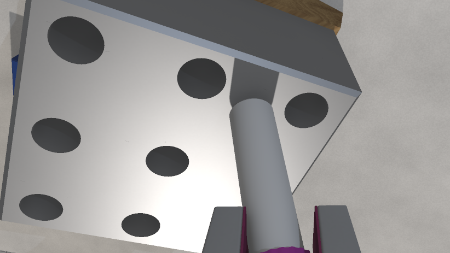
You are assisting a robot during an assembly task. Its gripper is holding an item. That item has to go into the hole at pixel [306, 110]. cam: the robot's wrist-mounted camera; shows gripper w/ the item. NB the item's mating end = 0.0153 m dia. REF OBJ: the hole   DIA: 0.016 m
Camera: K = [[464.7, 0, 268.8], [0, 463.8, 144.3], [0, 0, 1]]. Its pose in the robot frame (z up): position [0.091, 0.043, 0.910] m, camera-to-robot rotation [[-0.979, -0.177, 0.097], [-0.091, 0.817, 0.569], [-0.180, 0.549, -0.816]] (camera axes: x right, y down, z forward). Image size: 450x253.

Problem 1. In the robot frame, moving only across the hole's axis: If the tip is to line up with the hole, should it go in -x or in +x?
-x
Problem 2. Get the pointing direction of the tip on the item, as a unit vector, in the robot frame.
[0.35, -0.27, -0.90]
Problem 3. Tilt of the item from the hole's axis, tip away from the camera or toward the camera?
Toward
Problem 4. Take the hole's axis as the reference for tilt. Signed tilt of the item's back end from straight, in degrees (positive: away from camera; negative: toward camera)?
+10.3°
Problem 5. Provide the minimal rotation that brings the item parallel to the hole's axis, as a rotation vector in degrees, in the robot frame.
[9, 4, 3]
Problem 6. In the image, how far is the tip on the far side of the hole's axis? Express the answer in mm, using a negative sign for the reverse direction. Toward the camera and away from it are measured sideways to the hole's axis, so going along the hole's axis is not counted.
-6.9
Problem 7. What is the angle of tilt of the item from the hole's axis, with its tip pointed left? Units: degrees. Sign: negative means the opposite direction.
+0.7
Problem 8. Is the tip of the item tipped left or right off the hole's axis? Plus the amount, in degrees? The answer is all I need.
Left, 0.7 degrees
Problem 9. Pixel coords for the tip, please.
[250, 112]
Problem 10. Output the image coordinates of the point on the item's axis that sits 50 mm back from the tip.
[275, 242]
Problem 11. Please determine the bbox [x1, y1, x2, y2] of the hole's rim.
[284, 92, 328, 128]
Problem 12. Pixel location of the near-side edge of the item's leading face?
[247, 98]
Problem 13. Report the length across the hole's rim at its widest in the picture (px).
45 px
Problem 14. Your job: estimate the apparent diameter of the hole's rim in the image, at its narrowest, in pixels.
34 px
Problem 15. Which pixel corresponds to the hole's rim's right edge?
[328, 106]
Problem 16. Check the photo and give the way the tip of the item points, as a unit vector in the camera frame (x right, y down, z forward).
[-0.16, -0.78, 0.61]
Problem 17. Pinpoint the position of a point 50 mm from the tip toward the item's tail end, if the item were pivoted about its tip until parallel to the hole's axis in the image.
[267, 226]
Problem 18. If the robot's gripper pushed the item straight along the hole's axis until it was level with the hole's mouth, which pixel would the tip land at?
[250, 107]
